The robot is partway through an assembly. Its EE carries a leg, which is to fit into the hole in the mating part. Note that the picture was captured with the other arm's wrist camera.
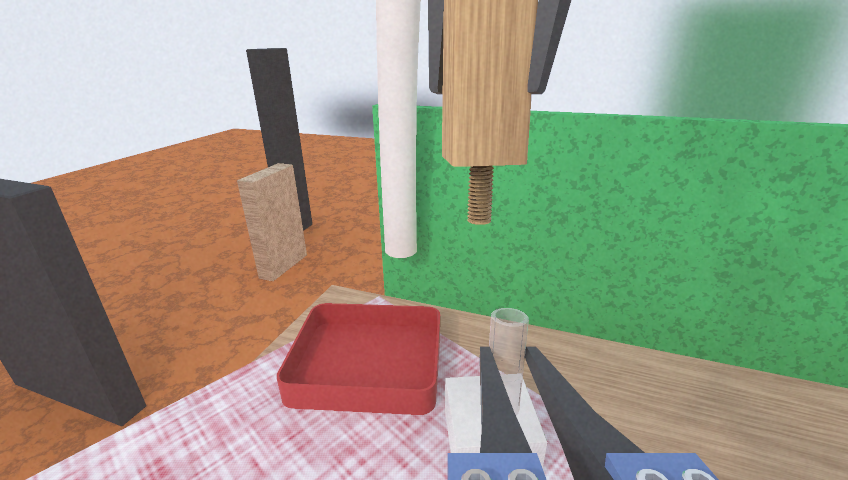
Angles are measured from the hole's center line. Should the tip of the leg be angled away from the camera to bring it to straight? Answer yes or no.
no
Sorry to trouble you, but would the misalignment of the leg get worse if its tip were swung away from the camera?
Yes
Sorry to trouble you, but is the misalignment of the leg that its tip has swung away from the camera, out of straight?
Yes
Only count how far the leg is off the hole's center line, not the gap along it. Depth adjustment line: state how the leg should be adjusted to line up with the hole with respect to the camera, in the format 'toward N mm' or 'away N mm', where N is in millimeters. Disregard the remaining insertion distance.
toward 8 mm
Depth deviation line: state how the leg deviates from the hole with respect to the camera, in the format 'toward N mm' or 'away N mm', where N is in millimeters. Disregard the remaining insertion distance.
away 8 mm
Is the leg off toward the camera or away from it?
away
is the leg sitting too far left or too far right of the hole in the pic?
too far left
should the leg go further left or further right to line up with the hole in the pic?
further right
